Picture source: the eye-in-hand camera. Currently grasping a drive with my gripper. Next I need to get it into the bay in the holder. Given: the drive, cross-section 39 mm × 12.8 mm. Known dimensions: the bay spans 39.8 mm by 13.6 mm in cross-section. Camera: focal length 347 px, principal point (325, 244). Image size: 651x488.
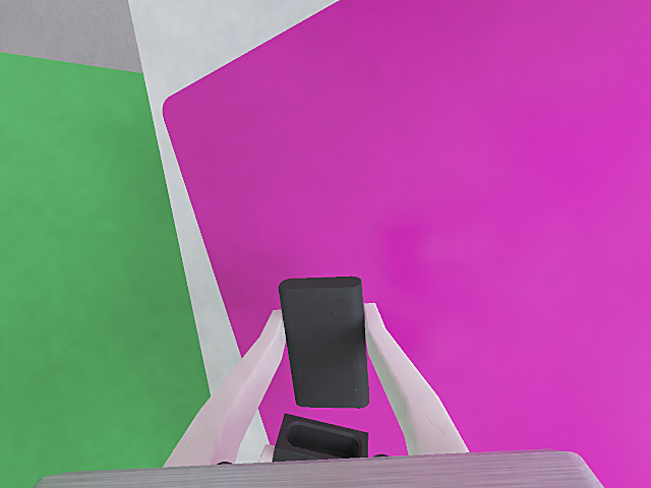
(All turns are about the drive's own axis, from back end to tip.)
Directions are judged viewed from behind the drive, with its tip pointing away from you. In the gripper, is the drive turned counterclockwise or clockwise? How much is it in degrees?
Clockwise, 6°
